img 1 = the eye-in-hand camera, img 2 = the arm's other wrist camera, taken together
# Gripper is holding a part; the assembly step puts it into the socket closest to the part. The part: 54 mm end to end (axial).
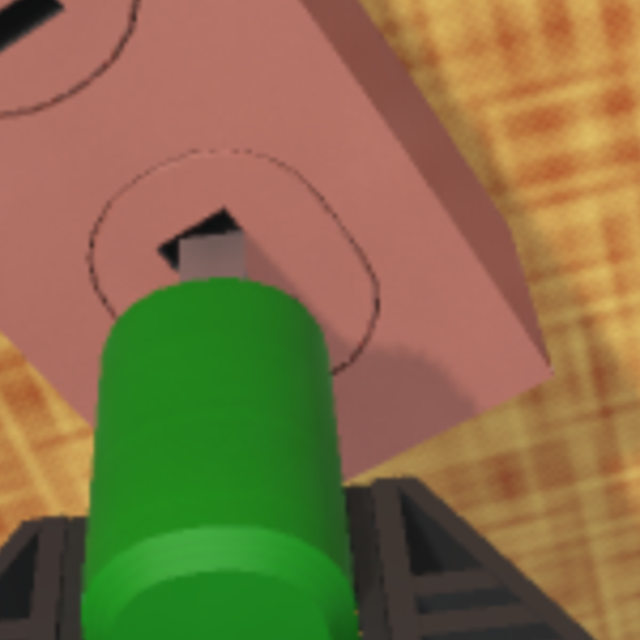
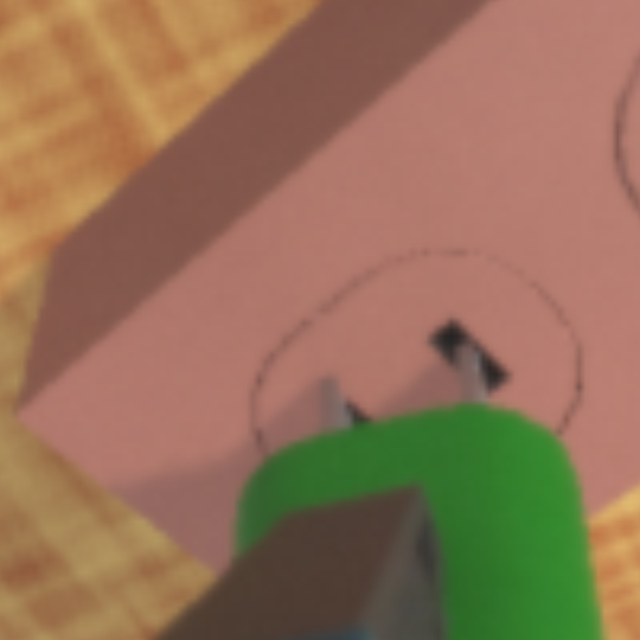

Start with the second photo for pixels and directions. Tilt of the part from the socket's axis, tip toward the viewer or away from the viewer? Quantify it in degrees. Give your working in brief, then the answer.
Tip at (404, 386)
10 mm back along its center line: (407, 451)
If it were straight, that would be at (407, 451)
The difference has a component of 0.0 px toward the viewer
At about 9.54 px/mm, that's 0.0 / 9.54 = 0.0 mm
Its tail end leans asin(0.0 / 10) = 0° that way
Final answer: 0°

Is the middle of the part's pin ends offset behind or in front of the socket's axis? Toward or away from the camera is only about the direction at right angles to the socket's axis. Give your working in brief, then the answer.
The second photo: tip at (404, 386), socket at (416, 398)
The first photo: tip at (220, 292), socket at (235, 284)
Let g be the gap along the axis, d the offset away from the second photo's camera, and s the offset to the right in the second photo
s ≈ -1.1 mm
In the second photo it looks -1.1 mm out along the axis: 0.55 g + 0.83 d + 0.01 s = -1.1
In the first photo it looks -1.5 mm across the axis (right is positive): 0.99 d + 0.12 s = -1.5
Solving: g = 0.1 mm, d = -1.4 mm
Final answer: In front

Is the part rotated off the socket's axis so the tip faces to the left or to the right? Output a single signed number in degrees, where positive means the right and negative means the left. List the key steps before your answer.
Tip at (404, 386)
10 mm back along its center line: (407, 451)
If it were straight, that would be at (407, 451)
The difference has a component of 0.0 px to the right
At about 11.51 px/mm, that's 0.0 / 11.51 = 0.0 mm
Its tail end leans asin(0.0 / 10) = 0° that way
Final answer: 0

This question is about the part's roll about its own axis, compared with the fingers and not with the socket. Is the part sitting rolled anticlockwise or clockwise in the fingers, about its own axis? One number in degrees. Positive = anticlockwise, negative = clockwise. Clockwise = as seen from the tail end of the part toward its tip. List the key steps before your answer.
Across its tip, its midline runs from (329, 404) to (480, 369)
Square in the fingers, that would run from (329, 404) to (480, 369)
So it's rolled about 0°
Final answer: 0

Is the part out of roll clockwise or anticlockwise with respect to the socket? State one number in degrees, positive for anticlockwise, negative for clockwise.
-27
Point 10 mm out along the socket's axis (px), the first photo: (237, 340)
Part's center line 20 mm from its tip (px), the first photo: (222, 413)
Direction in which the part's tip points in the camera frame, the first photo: [-0.06, -0.72, 0.69]
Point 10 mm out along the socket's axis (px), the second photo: (420, 463)
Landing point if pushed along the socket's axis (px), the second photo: (404, 385)
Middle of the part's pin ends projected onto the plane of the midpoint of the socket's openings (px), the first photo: (220, 292)

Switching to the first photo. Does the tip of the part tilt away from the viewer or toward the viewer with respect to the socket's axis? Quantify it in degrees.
0°
